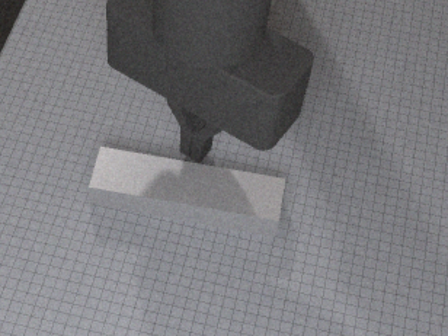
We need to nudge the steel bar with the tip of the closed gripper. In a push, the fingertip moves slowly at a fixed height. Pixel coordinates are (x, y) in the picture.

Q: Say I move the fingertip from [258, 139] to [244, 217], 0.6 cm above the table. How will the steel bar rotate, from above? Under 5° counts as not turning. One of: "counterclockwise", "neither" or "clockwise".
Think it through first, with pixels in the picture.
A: In the picture, it goes mostly down.
The center of mass is at [186, 191].
The push's line passes right of the center of mass.
Pushing down, right of the center of mass, turns it clockwise.
Answer: clockwise
